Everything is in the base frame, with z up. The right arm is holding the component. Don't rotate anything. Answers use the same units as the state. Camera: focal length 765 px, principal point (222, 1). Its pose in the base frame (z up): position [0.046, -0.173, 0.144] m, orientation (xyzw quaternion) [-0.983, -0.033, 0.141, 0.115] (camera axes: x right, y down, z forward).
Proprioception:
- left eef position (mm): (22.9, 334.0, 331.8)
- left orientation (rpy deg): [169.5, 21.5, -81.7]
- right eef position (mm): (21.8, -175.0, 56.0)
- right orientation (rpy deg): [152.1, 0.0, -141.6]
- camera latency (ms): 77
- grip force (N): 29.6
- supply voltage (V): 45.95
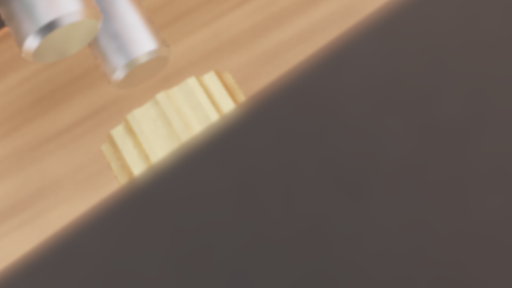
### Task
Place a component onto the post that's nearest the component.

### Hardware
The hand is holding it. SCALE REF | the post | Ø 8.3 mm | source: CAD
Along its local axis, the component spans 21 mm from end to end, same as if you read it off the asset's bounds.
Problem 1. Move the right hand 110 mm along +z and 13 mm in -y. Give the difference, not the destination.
(0.0, -13.0, 110.0)
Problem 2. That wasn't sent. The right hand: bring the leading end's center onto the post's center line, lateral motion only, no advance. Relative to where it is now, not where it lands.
(0.1, 0.1, 0.0)
